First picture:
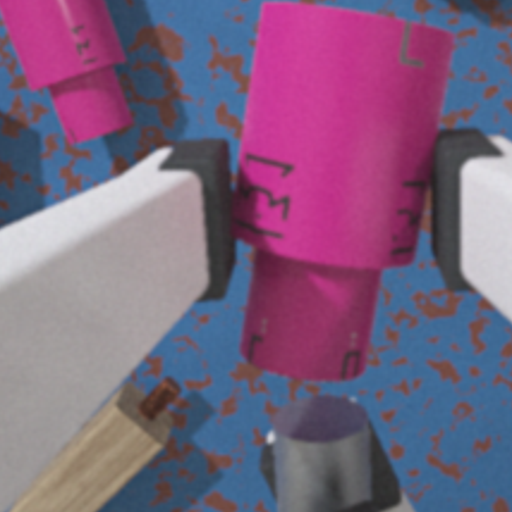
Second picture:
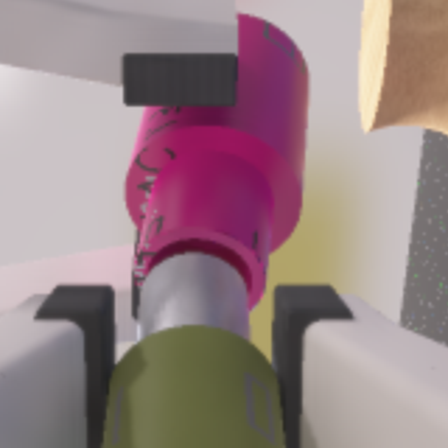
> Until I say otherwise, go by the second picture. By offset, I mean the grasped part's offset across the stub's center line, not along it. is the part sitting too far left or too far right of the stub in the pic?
too far right
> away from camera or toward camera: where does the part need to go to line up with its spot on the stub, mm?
toward camera, 2 mm
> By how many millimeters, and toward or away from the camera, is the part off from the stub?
2 mm away from the camera.
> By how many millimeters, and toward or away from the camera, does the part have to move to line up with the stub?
2 mm toward the camera.
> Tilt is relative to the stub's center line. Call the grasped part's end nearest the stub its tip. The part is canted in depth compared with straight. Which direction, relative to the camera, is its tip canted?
Away from the camera
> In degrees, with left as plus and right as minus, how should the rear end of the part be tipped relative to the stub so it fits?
+7°
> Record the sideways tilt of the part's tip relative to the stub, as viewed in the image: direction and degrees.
Left, 7°
